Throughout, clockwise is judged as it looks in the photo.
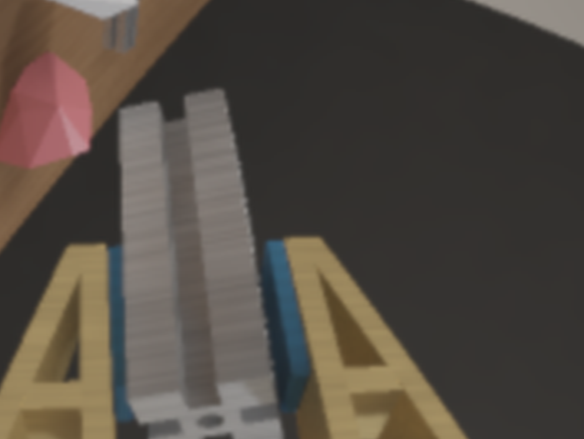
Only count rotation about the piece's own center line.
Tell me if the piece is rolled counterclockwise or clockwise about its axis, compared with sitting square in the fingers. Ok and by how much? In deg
14.0° counterclockwise
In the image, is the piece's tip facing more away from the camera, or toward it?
away
